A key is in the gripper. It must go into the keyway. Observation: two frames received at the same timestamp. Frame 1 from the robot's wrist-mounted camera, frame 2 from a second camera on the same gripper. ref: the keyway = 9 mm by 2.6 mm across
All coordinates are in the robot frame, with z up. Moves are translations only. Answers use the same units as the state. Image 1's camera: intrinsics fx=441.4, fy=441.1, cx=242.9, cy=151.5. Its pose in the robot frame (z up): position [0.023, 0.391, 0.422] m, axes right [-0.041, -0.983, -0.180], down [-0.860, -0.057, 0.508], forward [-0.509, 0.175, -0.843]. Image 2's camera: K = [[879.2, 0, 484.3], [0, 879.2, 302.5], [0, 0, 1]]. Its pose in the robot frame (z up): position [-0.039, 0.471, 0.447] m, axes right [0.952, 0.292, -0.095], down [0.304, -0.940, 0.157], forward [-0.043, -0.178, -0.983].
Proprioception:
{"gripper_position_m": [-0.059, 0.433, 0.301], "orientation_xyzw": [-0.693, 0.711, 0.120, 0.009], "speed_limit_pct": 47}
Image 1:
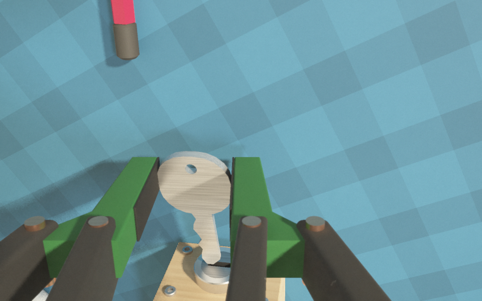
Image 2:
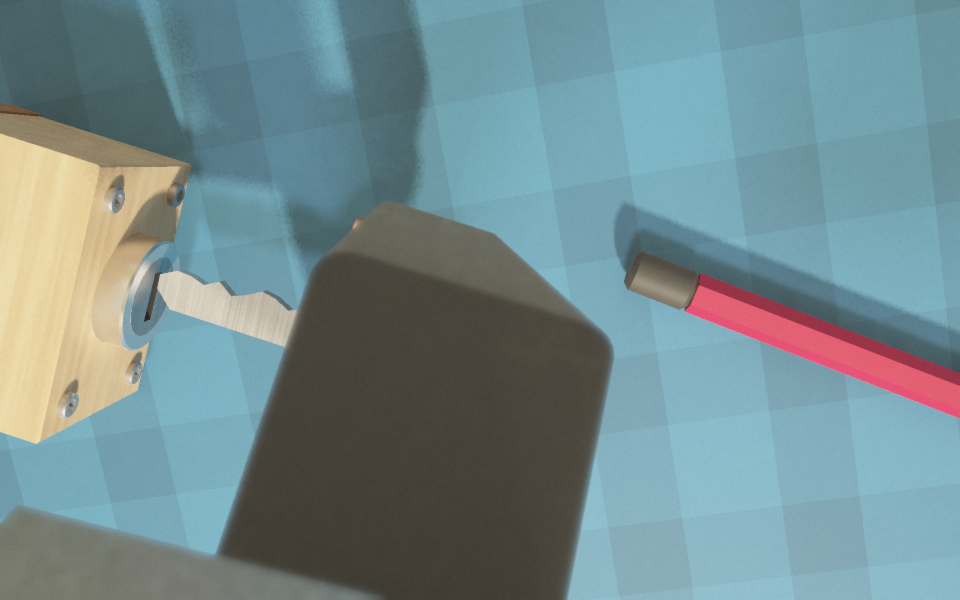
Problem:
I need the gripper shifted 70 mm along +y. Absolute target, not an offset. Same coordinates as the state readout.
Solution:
[-0.059, 0.503, 0.301]

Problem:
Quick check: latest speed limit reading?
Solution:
47%

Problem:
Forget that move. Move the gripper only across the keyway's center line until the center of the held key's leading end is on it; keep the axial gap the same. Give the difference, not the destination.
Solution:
[0.000, -0.003, 0.000]
